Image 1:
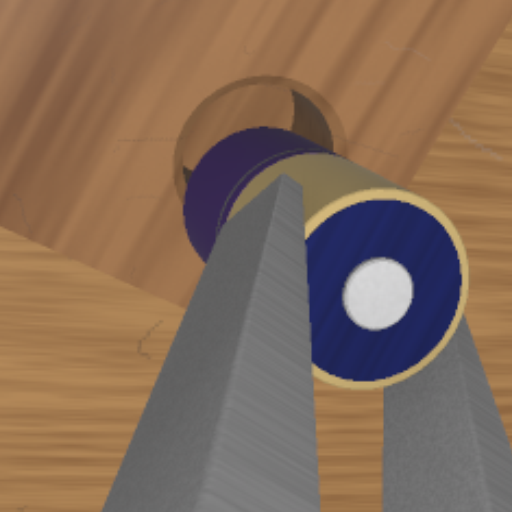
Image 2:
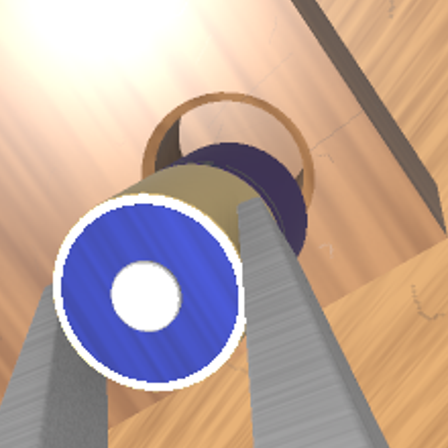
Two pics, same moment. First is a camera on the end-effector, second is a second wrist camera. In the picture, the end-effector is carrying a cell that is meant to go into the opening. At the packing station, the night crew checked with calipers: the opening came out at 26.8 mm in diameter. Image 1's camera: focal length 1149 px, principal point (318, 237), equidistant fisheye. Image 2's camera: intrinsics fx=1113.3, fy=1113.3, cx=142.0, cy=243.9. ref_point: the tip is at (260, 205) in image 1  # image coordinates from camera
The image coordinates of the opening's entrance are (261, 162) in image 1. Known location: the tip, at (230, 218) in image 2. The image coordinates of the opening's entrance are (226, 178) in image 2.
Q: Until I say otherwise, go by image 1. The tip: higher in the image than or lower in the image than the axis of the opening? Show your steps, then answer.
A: Tip at (260, 205), opening at (261, 162)
Gap along the axis ≈ 11.1 mm
Pushed straight in, it lands at (246, 182)
Its miss has a component of 18.4 px down in the image
Scale that way ≈ 5.51 px/mm
Offset = 18.4 / 5.51 = 3.3 mm
So: Lower
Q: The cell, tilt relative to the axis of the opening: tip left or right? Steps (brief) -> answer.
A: Tip at (260, 205)
50 mm back along its center line: (376, 292)
If it were straight, that would be at (350, 346)
The difference has a component of 26.7 px right
At about 7.8 px/mm, that's 26.7 / 7.8 = 3.4 mm
Its back end leans asin(3.4 / 50) = 4° that way, so its tip points left
So: Left
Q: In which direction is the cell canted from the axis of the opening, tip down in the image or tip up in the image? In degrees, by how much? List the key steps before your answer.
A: Tip at (260, 205)
50 mm back along its center line: (376, 292)
If it were straight, that would be at (350, 346)
The difference has a component of 48.9 px up in the image
At about 7.22 px/mm, that's 48.9 / 7.22 = 6.8 mm
Its back end leans asin(6.8 / 50) = 8° that way, so its tip points down in the image
So: Down, 8°
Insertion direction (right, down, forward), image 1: [-0.27, -0.38, 0.89]
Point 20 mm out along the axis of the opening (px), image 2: (212, 212)
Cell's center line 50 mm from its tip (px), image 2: (147, 294)
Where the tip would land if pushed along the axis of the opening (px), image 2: (237, 199)
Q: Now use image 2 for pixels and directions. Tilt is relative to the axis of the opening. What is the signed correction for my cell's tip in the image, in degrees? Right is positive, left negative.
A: -8°
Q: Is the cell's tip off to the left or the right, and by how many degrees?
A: The right, 8°
